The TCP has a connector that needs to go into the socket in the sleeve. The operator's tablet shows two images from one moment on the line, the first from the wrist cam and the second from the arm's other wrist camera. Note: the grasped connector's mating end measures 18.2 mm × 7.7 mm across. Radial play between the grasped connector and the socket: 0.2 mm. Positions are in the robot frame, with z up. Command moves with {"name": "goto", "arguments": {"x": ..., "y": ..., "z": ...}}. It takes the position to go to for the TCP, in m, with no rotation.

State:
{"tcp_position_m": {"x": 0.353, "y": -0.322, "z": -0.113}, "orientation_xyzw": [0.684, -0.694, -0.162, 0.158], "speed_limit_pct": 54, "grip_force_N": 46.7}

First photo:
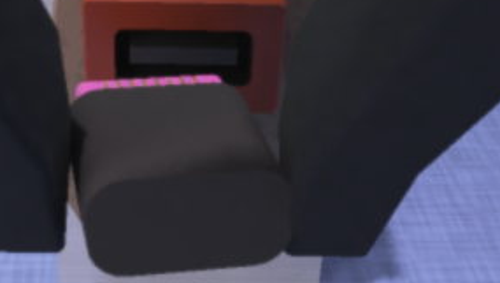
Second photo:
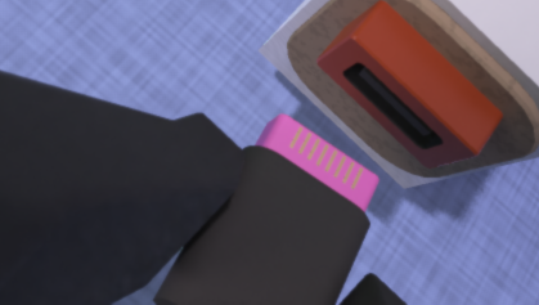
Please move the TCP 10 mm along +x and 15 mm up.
{"name": "goto", "arguments": {"x": 0.363, "y": -0.322, "z": -0.098}}
